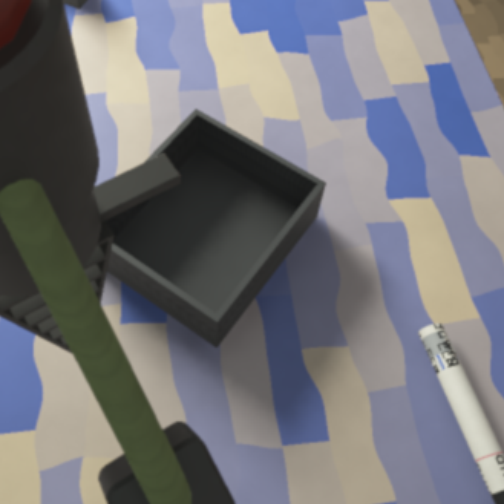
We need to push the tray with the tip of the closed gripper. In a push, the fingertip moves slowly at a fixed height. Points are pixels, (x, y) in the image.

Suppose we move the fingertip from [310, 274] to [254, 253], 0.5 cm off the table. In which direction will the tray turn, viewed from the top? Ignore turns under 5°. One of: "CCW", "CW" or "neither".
neither
